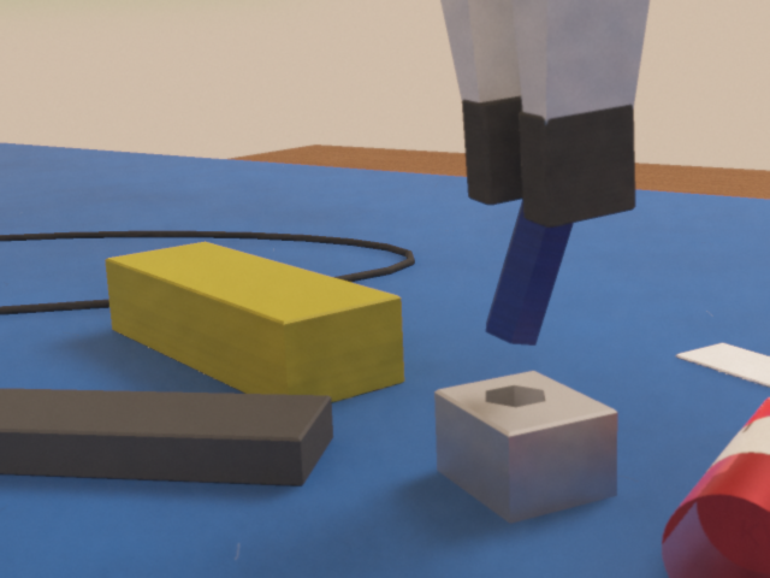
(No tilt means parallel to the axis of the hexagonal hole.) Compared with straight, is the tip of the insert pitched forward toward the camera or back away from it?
The tip is pitched back away from the camera.
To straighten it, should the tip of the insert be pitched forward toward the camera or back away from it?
The tip should be pitched forward toward the camera.
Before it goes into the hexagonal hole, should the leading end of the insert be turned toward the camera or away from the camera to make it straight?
toward
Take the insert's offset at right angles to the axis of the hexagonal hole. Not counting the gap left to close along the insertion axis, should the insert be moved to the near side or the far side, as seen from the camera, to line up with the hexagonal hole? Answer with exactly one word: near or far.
near
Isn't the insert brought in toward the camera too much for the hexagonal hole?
No
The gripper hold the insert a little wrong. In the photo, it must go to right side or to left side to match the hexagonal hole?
Right side
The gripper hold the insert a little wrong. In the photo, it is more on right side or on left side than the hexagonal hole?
Left side
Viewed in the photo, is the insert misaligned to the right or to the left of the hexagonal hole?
Left
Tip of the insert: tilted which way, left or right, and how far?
17° to the left
